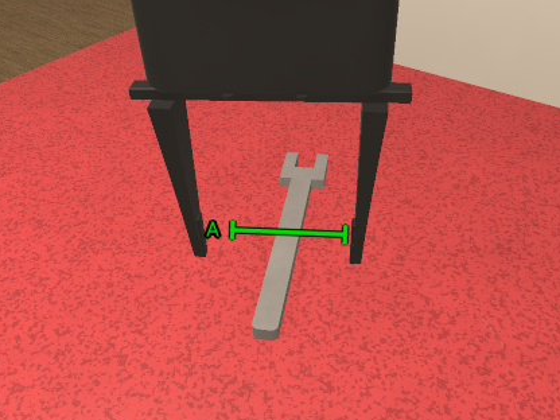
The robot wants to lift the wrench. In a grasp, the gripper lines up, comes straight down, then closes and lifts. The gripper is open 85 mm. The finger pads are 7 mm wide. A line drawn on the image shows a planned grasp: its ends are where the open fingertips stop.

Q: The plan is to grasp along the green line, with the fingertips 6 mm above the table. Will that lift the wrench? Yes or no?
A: Yes
